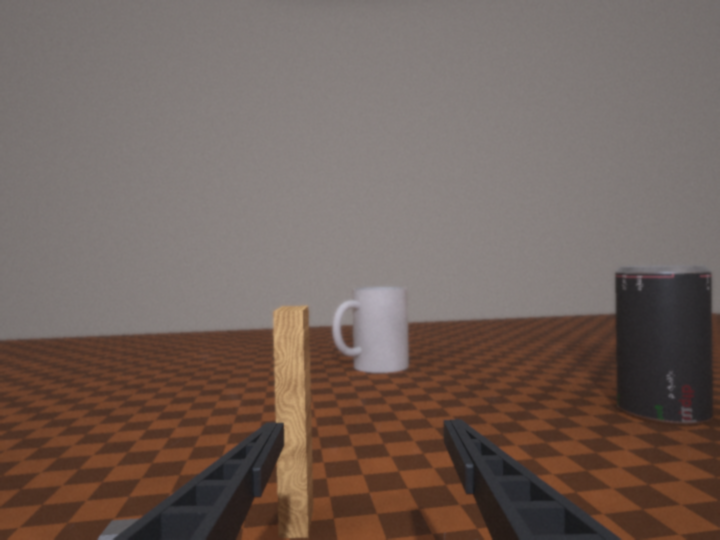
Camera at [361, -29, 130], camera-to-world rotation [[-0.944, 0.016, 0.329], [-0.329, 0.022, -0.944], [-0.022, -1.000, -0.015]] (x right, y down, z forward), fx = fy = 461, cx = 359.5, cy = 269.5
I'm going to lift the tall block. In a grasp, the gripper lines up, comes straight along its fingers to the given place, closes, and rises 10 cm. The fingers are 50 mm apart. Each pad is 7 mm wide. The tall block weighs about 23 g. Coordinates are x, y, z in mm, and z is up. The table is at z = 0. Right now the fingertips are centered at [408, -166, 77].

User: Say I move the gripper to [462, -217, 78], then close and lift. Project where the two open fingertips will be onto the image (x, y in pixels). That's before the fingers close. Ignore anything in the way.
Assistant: [234, 379] and [343, 377]

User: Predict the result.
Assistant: The fingers miss it, and close on air.

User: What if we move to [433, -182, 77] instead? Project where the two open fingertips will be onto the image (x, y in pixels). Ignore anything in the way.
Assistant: [247, 411] and [384, 408]

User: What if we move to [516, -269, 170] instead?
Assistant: [204, 200] and [287, 198]

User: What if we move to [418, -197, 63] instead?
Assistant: [303, 438] and [432, 435]

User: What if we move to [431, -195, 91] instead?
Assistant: [269, 364] and [397, 361]

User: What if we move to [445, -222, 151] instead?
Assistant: [270, 219] and [380, 217]

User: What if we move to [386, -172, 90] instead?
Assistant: [358, 391] and [518, 388]

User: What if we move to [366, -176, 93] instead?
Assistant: [422, 383] and [586, 380]

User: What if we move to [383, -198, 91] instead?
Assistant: [388, 370] and [526, 368]
